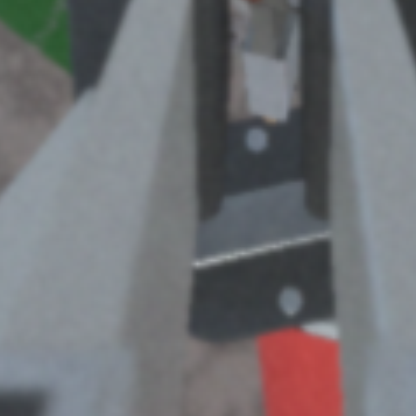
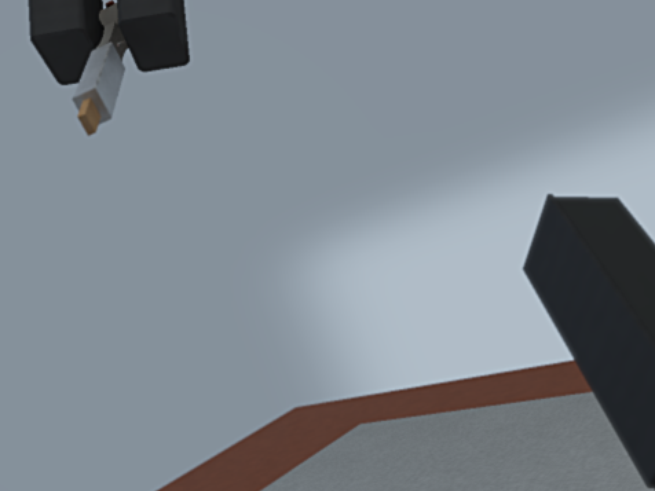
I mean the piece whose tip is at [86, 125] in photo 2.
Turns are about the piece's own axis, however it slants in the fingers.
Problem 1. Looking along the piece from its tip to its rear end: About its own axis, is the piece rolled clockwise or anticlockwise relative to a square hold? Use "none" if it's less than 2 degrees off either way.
Anticlockwise
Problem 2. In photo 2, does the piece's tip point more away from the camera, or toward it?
Toward
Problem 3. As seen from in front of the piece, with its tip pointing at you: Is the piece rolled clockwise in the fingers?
No
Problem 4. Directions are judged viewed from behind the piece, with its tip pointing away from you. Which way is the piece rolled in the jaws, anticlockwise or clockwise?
Clockwise
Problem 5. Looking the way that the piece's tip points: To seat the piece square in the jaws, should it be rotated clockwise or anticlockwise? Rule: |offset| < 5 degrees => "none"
Anticlockwise
